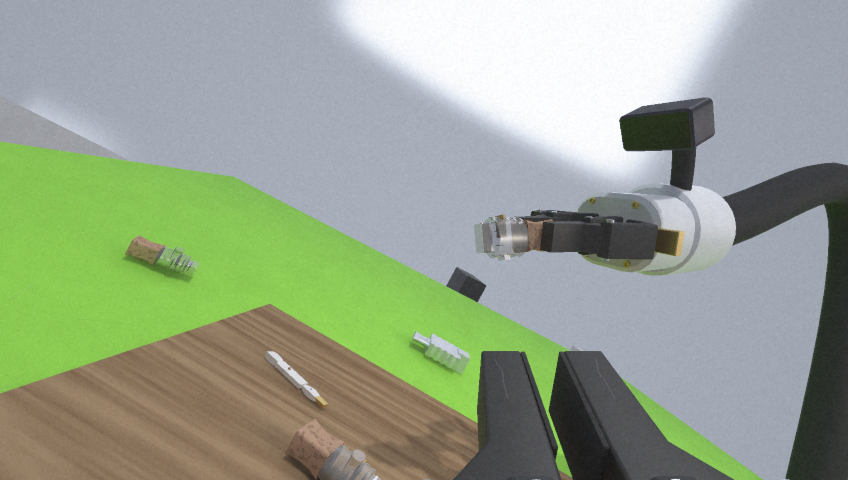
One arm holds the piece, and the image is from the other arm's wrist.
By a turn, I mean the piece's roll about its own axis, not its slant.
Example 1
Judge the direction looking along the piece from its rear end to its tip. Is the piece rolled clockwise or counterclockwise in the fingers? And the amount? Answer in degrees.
15 degrees clockwise
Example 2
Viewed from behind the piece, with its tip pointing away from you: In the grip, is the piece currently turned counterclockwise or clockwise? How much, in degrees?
15 degrees clockwise
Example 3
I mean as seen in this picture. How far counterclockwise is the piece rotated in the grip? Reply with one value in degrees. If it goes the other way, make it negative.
15
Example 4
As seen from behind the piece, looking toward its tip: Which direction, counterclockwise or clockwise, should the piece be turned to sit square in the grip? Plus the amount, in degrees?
15 degrees counterclockwise
